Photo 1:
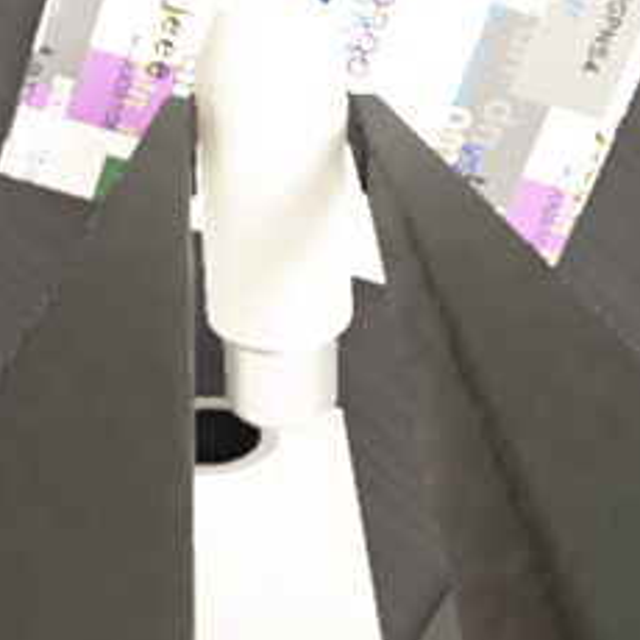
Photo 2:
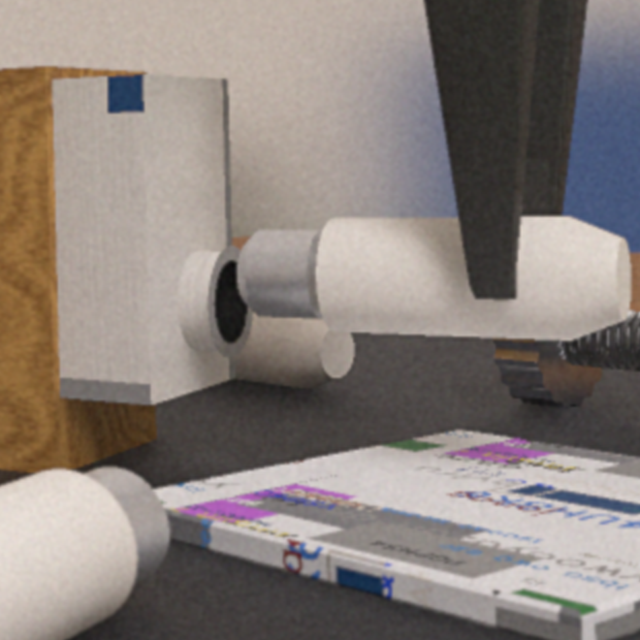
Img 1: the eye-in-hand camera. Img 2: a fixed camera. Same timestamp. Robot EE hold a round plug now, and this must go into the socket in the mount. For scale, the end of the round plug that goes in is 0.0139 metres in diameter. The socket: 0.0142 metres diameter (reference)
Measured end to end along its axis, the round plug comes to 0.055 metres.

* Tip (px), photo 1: [282, 409]
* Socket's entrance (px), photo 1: [208, 435]
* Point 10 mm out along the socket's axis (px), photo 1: [206, 369]
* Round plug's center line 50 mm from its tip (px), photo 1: [268, 38]
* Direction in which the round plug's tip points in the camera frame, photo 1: [0.05, 0.94, 0.35]
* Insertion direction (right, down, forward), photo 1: [0.03, 0.94, 0.34]
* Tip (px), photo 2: [248, 273]
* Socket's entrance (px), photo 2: [231, 302]
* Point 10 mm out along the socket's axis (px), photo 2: [288, 304]
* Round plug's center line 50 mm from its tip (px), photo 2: [588, 278]
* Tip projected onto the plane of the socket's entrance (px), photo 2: [206, 272]
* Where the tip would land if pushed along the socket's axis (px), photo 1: [283, 458]
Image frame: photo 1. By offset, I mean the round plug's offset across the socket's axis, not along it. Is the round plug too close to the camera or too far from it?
Too close
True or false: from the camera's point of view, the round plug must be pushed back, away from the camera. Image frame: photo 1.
True
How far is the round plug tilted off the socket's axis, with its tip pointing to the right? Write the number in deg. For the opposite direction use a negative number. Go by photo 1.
1.4
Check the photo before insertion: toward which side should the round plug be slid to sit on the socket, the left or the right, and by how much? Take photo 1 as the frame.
The left, 9.7 mm
